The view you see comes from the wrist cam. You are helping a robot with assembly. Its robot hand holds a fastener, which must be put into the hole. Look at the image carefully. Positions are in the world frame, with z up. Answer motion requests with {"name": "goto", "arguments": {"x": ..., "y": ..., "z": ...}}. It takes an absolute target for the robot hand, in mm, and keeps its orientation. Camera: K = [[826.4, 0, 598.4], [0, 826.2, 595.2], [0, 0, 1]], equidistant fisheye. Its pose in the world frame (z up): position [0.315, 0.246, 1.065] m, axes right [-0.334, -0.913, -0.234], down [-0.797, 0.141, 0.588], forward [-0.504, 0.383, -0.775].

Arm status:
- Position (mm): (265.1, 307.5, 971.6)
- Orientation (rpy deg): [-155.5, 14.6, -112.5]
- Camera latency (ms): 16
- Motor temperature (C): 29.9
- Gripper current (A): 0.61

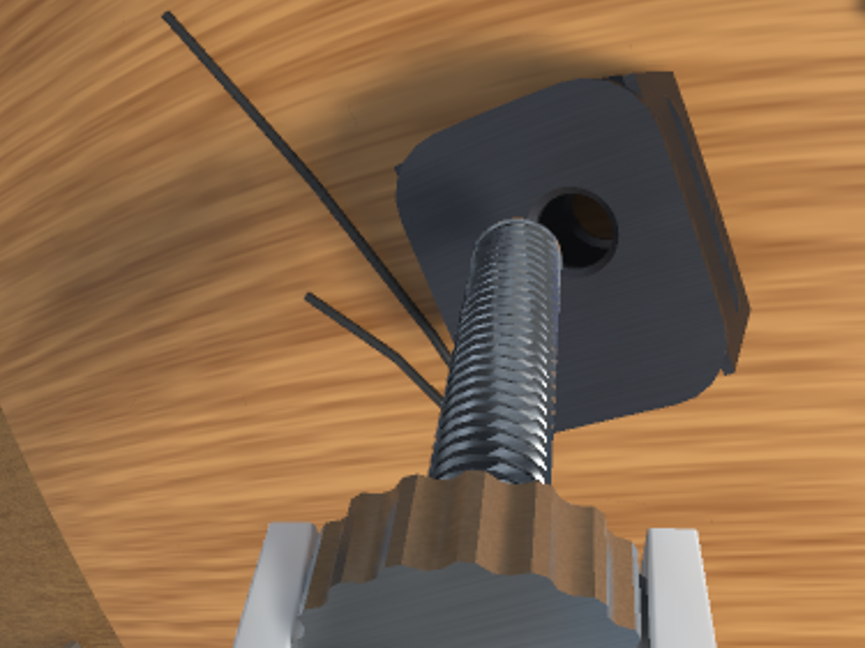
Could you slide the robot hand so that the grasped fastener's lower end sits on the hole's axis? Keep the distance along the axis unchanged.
{"name": "goto", "arguments": {"x": 262.7, "y": 303.6, "z": 971.6}}
